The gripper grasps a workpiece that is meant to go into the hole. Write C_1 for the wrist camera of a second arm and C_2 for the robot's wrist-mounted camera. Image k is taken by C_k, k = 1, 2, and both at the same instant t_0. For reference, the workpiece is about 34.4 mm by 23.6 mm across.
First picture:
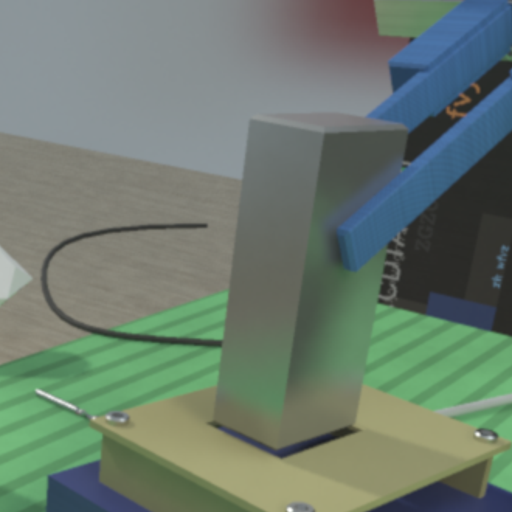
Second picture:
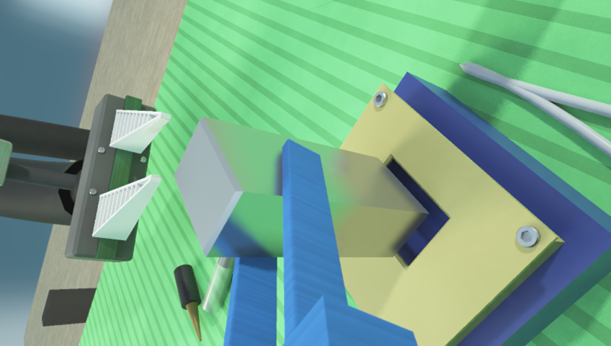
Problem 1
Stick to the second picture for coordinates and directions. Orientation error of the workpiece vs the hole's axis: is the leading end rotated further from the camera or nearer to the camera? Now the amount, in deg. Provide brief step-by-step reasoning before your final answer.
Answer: Leading end at (387, 205)
50 mm back along its center line: (293, 194)
If it were straight, that would be at (292, 193)
The difference has a component of 0.9 px nearer to the camera
At about 1.85 px/mm, that's 0.9 / 1.85 = 0.5 mm
Its rear end leans asin(0.5 / 50) = 1° that way, so its leading end points further from the camera
=> Further, 1°
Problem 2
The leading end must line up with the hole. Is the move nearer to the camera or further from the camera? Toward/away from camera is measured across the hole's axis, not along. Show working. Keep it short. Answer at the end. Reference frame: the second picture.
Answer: The second picture: leading end at (387, 205), hole at (398, 210)
The first picture: leading end at (284, 425), hole at (288, 425)
Let g be the gap along the axis, d the offset away from the second picture's camera, and s the offset downward in the second picture
s ≈ -1.1 mm
In the second picture it looks 4.5 mm out along the axis: 0.61 g + 0.79 d = 4.5
In the first picture it looks -0.1 mm out along the axis: 0.93 g - 0.38 d = -0.1
Solving: g = 1.7 mm, d = 4.4 mm
=> Nearer
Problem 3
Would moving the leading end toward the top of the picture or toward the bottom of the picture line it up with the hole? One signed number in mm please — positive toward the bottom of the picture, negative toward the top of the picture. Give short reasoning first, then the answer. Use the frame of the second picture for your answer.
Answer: Leading end at (387, 205), hole at (398, 210)
Gap along the axis ≈ 1.6 mm
Pushed straight in, it lands at (389, 206)
Its miss has a component of 2.7 px toward the top of the picture
Scale that way ≈ 2.44 px/mm
Offset = 2.7 / 2.44 = 1.1 mm
=> +1.1
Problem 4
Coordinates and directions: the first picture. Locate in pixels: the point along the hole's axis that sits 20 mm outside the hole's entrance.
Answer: (298, 360)
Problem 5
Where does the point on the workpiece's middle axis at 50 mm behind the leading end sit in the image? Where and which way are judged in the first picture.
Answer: (310, 251)
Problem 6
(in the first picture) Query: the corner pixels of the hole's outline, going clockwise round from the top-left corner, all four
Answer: (210, 423), (294, 398), (364, 427), (280, 457)
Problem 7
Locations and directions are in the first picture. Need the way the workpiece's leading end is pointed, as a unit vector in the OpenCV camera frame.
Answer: [-0.08, 0.91, 0.40]
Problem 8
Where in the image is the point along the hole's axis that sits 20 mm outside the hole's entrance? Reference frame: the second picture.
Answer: (365, 205)
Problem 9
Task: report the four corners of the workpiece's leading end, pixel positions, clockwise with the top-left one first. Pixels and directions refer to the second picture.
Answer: (380, 162), (427, 213), (395, 252), (353, 199)
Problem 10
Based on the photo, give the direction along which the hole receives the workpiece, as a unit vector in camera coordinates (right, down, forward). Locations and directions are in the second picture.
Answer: [0.75, 0.13, 0.64]
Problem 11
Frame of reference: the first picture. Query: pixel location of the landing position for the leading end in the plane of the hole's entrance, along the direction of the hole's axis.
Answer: (283, 430)
